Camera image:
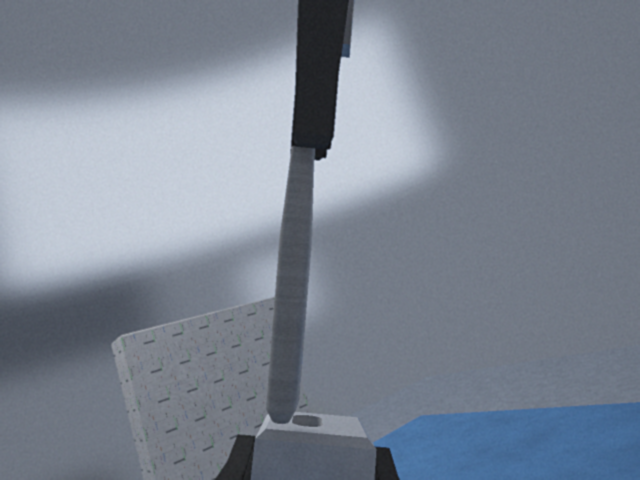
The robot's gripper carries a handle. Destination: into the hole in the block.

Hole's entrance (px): (307, 420)
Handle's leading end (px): (281, 417)
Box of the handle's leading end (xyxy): [271, 410, 291, 424]
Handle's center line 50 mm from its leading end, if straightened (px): (299, 244)

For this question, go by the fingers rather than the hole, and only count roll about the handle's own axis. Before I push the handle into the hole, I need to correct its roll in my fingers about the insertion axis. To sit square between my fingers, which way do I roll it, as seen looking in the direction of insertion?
Counterclockwise

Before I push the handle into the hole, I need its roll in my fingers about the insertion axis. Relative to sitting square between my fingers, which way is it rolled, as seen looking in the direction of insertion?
Clockwise

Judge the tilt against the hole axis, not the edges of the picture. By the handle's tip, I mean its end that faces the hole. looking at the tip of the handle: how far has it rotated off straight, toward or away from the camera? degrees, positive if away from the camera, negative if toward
+10°

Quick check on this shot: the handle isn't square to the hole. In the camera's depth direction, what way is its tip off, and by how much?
Away from the camera, 10°

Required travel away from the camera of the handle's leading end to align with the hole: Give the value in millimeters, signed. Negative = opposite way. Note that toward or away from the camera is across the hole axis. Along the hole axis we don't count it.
15

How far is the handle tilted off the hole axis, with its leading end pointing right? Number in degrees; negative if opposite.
1
